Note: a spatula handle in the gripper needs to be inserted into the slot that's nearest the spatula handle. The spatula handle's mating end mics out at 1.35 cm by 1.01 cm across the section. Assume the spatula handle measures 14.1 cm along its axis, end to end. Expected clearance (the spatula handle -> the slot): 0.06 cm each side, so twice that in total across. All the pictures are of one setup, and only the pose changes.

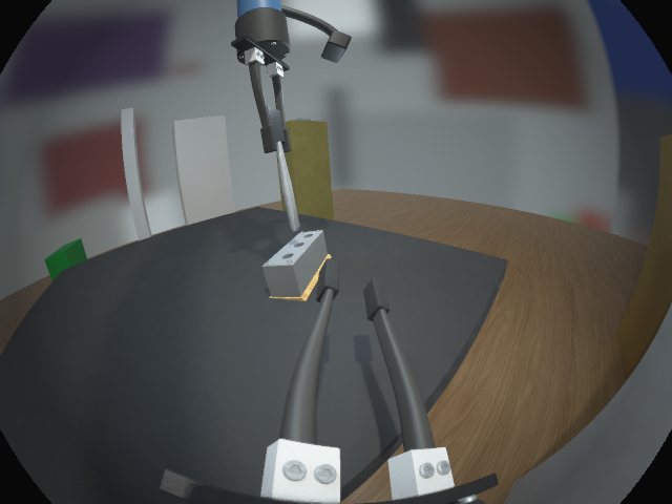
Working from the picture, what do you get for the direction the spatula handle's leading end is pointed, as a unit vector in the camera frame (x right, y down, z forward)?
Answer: [0.16, 0.93, 0.34]

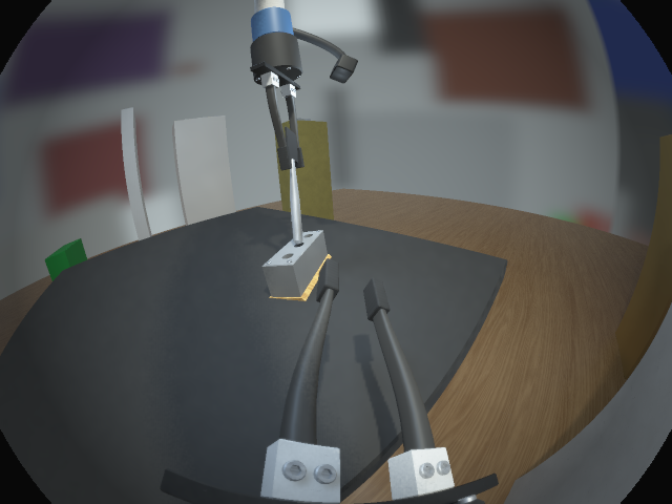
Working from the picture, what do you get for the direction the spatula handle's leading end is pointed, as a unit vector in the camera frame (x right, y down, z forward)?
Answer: [0.09, 0.99, 0.06]

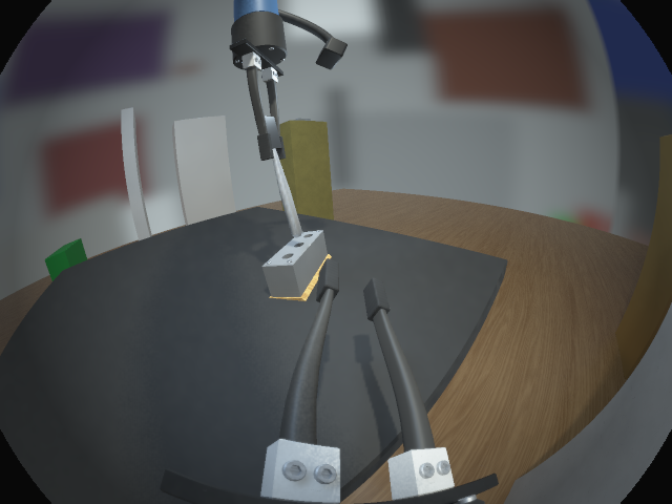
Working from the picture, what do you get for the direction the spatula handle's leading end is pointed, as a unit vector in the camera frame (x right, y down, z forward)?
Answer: [0.24, 0.92, 0.32]

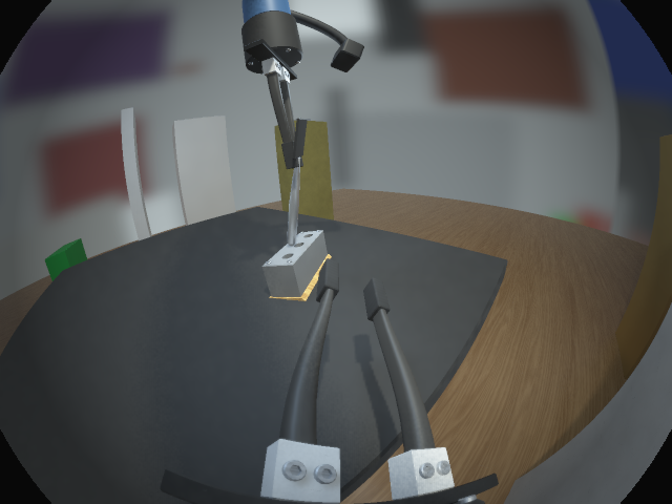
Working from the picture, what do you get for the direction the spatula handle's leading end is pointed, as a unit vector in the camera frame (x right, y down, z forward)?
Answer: [-0.14, 0.85, 0.51]

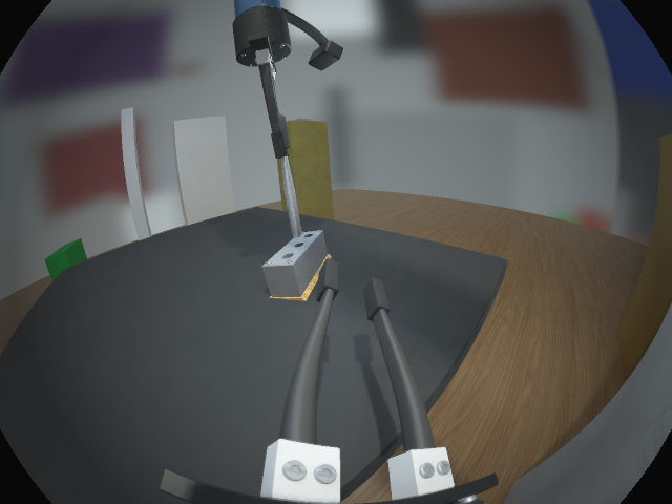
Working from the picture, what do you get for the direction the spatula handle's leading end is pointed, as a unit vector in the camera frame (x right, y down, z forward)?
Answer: [0.14, 0.95, 0.29]

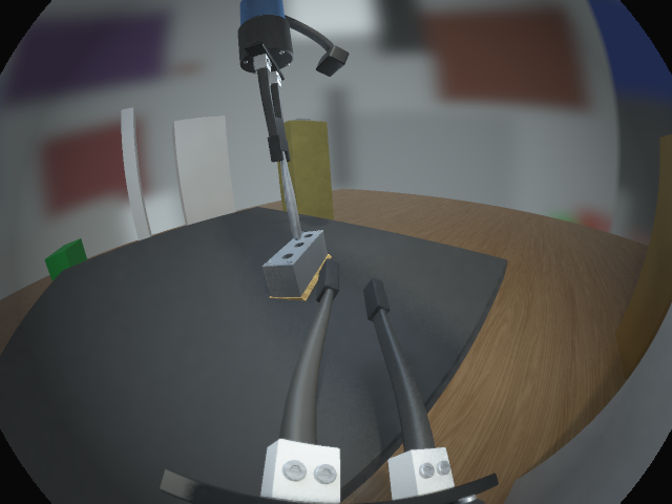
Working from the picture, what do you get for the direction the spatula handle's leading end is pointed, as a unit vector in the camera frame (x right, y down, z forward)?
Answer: [0.15, 0.93, 0.34]
